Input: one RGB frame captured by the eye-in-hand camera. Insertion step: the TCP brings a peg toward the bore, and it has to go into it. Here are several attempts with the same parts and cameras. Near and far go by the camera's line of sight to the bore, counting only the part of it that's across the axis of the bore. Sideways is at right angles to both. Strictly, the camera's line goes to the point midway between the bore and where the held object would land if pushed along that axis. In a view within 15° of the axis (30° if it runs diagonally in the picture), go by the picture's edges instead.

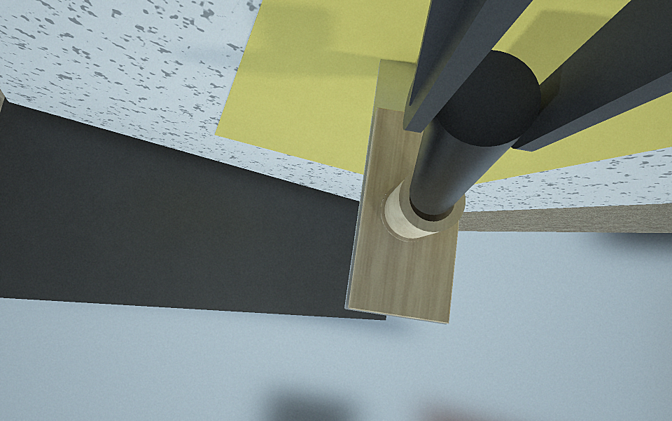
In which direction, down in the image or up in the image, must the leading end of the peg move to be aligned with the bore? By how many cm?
0.1 cm down

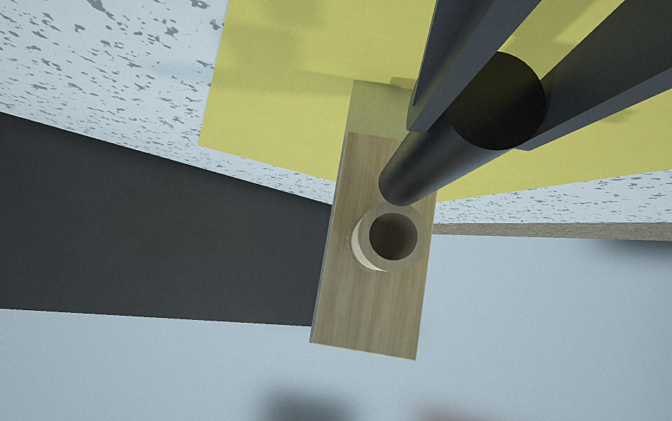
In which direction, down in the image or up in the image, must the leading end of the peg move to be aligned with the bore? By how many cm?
2.3 cm down

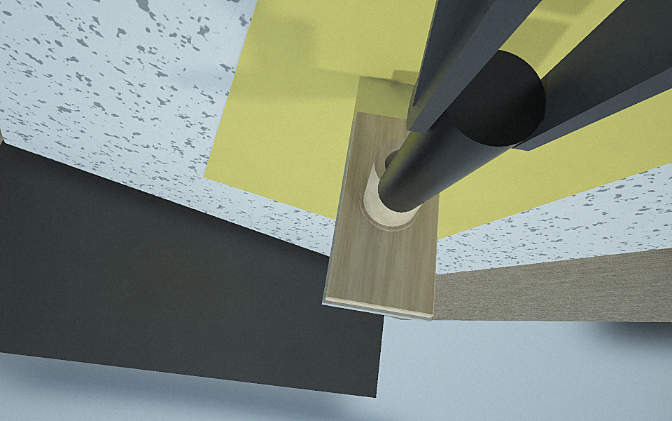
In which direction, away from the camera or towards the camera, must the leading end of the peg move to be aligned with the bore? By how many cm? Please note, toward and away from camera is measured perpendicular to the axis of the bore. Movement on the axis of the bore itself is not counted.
1.6 cm away

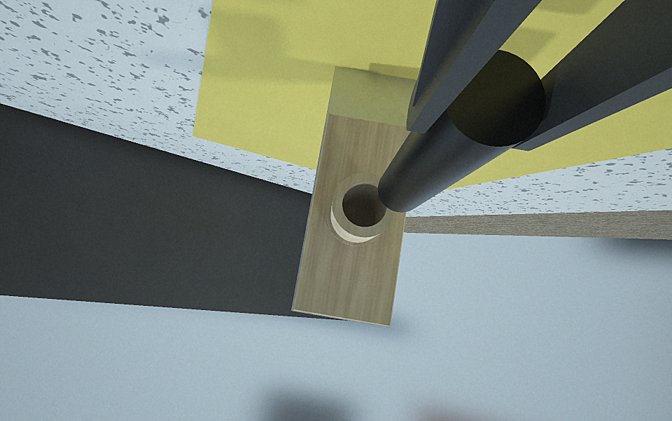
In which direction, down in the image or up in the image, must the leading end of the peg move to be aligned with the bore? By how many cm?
0.4 cm down

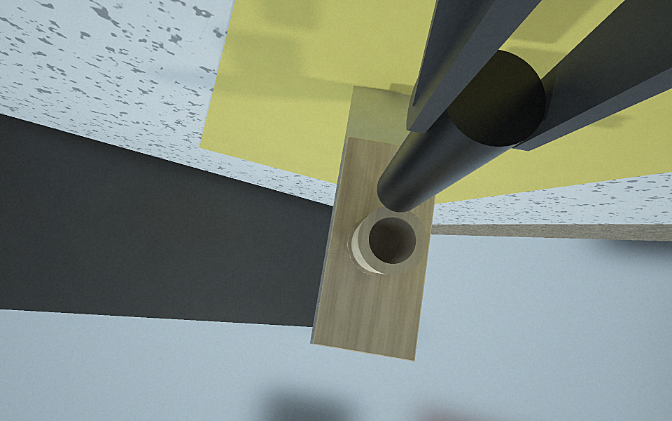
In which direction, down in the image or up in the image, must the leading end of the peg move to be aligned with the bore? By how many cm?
2.2 cm down

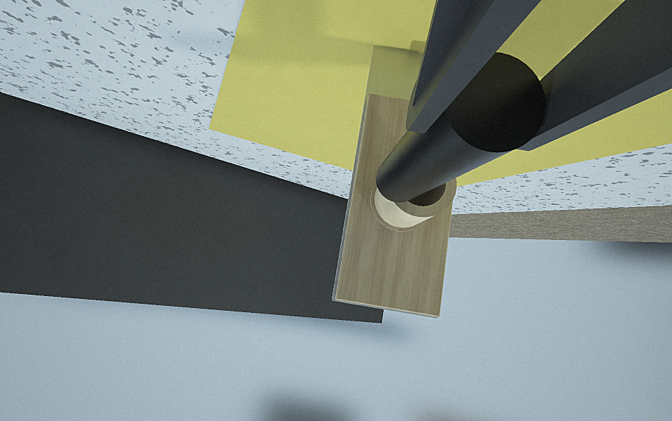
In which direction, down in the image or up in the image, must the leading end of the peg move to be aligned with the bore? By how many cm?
0.1 cm down

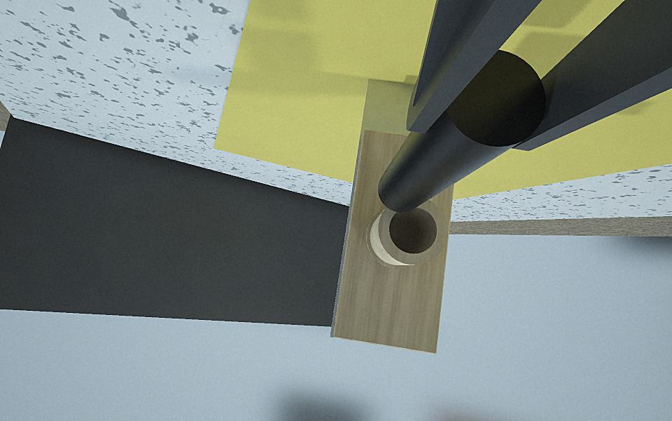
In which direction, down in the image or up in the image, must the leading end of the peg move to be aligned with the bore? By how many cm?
1.7 cm down

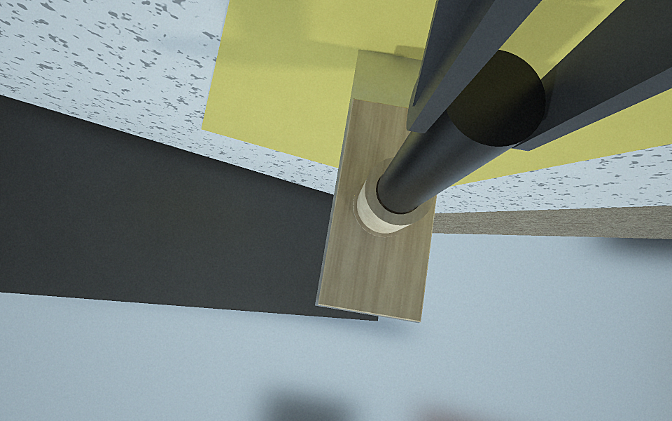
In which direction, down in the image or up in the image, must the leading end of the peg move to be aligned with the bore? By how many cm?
0.0 cm
